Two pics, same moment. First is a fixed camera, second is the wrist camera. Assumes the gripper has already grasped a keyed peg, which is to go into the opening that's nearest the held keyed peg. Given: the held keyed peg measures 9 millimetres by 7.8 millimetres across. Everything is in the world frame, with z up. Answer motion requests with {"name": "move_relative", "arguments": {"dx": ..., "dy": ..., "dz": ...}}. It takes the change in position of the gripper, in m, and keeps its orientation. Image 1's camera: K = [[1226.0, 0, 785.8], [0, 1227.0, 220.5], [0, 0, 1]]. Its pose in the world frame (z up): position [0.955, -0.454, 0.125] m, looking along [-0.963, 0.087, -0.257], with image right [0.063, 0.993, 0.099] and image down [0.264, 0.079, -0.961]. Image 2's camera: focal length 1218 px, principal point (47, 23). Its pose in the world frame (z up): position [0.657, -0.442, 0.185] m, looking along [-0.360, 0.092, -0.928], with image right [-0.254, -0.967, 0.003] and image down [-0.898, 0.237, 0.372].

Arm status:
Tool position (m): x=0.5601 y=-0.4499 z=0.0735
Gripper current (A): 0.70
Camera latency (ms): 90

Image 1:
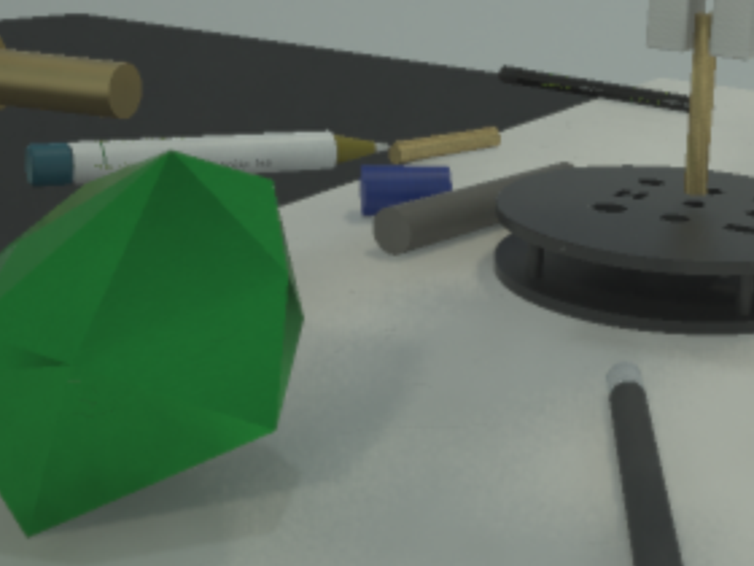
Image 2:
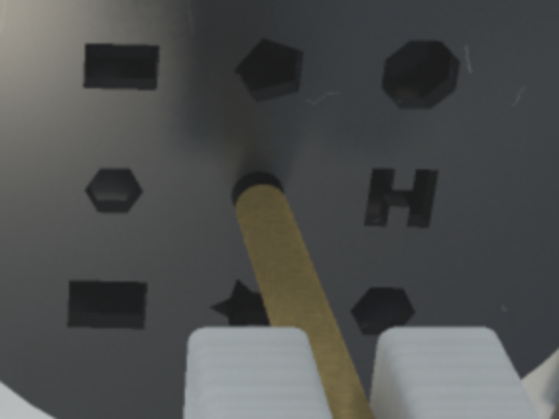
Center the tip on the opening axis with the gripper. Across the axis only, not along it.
{"name": "move_relative", "arguments": {"dx": -0.0001, "dy": -0.0001, "dz": 0.0000}}
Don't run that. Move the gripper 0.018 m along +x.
{"name": "move_relative", "arguments": {"dx": 0.0180, "dy": 0.0000, "dz": 0.0000}}
